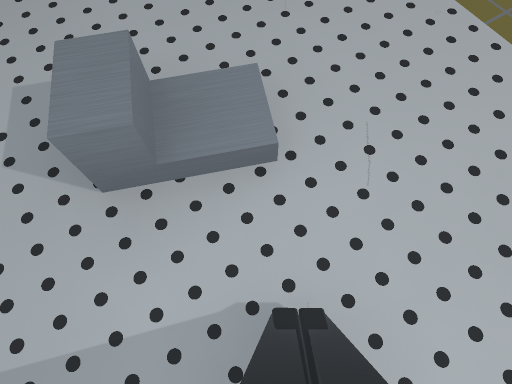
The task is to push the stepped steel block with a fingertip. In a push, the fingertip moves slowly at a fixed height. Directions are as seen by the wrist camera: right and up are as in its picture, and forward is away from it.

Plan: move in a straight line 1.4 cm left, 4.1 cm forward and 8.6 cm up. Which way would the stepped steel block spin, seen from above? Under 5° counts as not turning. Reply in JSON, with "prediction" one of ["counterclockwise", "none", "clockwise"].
{"prediction": "counterclockwise"}
